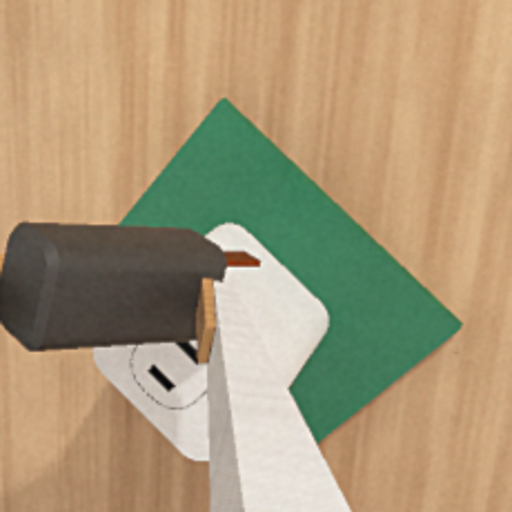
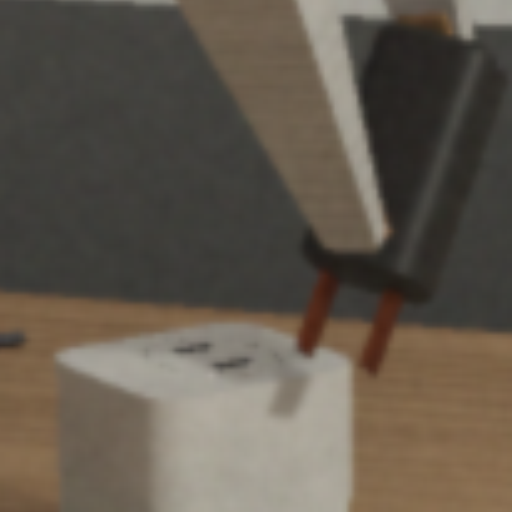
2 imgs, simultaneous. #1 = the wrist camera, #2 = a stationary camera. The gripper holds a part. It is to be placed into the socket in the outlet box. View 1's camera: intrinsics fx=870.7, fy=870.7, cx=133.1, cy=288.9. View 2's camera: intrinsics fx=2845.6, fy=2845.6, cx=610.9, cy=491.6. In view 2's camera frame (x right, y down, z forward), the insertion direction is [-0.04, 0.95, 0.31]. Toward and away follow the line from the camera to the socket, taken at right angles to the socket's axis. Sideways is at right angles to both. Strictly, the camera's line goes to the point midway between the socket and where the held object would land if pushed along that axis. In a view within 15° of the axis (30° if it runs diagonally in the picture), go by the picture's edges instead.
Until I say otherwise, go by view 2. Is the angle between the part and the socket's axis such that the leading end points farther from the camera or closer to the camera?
Closer
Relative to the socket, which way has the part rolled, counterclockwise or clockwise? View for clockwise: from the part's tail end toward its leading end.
Counterclockwise
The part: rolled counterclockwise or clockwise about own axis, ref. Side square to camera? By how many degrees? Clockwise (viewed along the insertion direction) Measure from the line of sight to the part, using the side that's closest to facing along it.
Hard to tell from this view: somewhere between 38° clockwise and 9° clockwise. A closer look or another angle would help.
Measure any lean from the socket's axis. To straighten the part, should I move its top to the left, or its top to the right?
Top to the left
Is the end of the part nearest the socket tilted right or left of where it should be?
left
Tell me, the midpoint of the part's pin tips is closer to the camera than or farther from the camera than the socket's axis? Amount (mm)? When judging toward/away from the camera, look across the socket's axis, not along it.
Closer, 27.3 mm
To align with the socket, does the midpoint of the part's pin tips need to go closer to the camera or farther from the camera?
Farther
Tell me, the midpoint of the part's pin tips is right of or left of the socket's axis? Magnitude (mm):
Right, 22.1 mm
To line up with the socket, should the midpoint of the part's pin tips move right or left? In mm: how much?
Left, 22.1 mm
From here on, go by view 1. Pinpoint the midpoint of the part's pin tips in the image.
(245,283)
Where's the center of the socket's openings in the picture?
(175,364)
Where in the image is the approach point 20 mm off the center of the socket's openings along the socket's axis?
(142,397)
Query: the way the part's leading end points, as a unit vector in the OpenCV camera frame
[0.79, -0.01, 0.61]
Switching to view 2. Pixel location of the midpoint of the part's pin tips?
(335,362)
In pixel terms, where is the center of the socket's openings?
(212,356)
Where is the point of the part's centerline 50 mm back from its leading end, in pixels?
(427,103)
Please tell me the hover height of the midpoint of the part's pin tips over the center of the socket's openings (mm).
6.5 mm
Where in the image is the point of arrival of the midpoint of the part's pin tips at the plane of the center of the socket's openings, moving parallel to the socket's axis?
(334,398)
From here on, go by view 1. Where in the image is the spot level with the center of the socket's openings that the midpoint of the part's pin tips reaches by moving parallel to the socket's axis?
(254,274)
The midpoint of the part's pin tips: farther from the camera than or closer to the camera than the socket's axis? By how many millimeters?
Closer, 35.1 mm
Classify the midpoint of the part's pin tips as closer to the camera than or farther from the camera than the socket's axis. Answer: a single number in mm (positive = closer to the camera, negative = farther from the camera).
35.1
